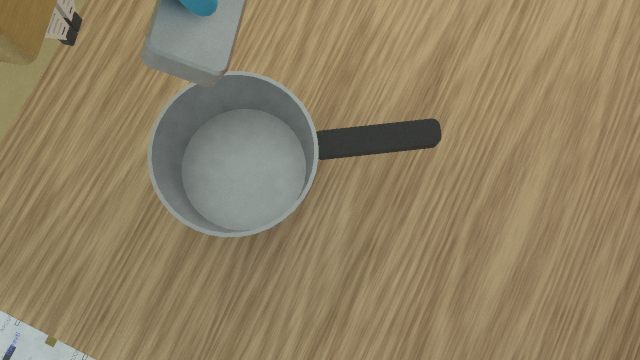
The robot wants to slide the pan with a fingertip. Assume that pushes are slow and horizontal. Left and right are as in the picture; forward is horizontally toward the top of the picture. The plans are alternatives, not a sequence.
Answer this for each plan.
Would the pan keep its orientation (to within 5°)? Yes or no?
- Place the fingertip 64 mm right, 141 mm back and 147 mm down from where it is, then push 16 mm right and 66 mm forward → Yes
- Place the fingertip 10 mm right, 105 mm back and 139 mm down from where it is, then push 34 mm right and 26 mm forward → Yes
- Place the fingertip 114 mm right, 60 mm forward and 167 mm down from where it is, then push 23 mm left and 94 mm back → Yes
